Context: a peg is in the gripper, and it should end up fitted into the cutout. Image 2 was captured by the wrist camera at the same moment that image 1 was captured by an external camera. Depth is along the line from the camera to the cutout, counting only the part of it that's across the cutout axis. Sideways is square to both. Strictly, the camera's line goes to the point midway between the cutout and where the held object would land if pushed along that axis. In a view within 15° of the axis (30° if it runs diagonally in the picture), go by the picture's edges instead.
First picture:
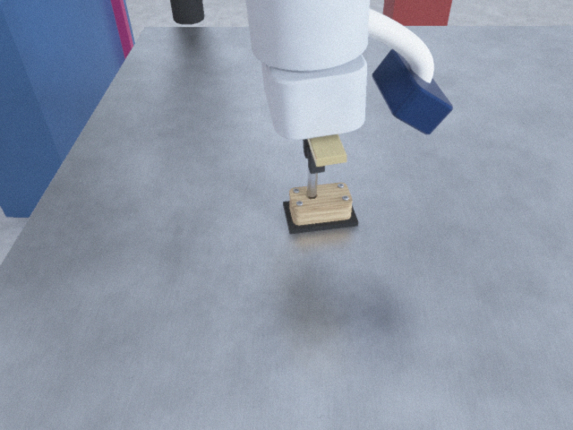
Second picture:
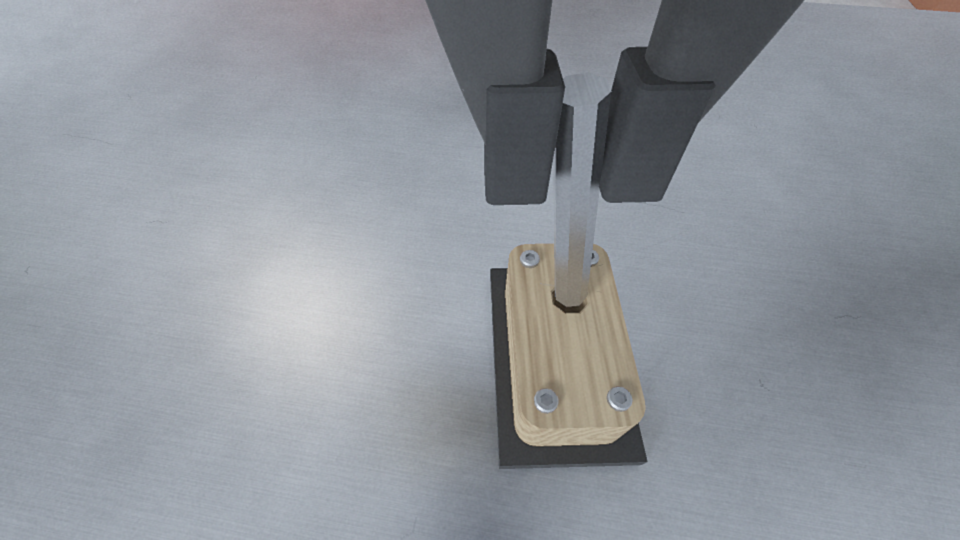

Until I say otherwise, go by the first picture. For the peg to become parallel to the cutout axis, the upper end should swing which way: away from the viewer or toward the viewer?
Away

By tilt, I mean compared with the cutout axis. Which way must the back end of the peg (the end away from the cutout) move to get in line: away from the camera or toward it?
Away from the camera

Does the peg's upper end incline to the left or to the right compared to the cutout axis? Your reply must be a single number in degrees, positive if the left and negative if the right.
-1
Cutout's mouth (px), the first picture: (311, 195)
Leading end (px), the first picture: (311, 193)
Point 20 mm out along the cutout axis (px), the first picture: (312, 175)
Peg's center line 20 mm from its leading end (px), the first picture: (312, 176)
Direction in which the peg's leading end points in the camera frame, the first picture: [0.01, 0.63, 0.78]
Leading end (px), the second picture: (570, 292)
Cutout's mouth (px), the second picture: (570, 297)
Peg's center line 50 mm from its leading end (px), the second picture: (579, 112)
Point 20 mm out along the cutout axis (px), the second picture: (587, 248)
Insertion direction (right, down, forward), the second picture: [0.00, 0.56, 0.83]
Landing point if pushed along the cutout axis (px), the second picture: (569, 297)
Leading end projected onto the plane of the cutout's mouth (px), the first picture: (311, 195)
